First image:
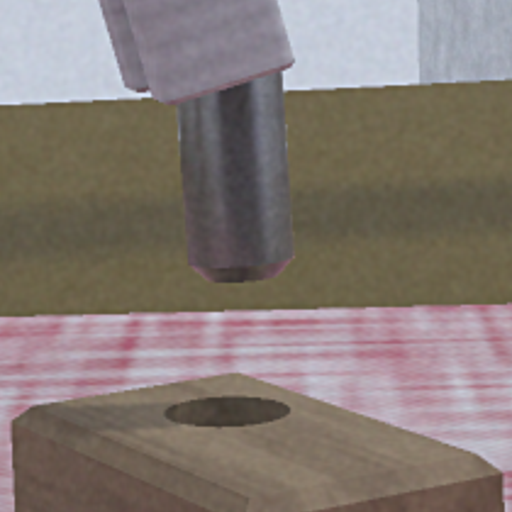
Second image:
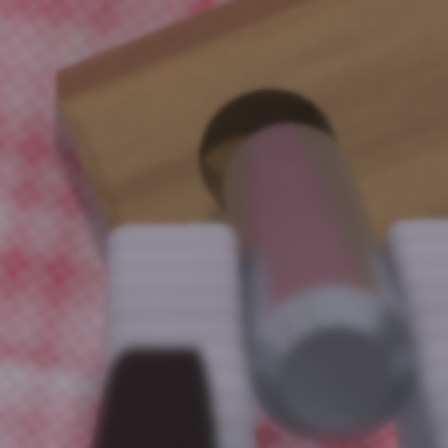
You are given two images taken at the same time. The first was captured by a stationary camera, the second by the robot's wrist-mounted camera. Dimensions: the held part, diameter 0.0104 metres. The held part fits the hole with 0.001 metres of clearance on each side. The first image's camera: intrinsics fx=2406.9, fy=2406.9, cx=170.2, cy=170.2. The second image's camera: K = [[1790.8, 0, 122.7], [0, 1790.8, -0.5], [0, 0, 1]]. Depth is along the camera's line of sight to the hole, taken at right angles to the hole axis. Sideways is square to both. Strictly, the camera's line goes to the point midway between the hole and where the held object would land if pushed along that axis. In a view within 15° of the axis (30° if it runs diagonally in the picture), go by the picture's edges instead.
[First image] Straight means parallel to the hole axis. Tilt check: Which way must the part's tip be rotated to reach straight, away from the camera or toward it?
The tip must be rotated 2° away from the camera.
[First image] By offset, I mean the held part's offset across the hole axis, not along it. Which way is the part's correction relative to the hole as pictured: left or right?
Left
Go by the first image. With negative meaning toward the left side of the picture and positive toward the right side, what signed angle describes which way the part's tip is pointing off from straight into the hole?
+2°
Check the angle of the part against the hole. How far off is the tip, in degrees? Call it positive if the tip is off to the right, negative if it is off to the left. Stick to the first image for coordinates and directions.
+2°
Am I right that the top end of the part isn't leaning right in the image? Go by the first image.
Yes
